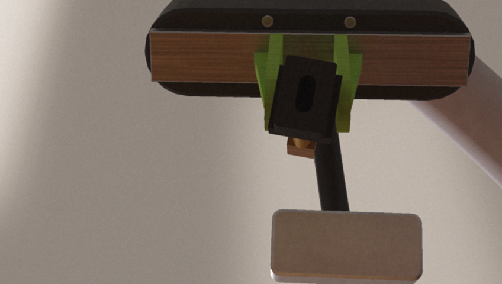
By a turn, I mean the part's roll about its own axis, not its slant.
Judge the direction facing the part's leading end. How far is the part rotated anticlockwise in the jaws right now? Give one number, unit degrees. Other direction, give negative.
-9

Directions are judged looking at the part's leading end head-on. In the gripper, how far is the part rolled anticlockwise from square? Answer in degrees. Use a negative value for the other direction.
-9
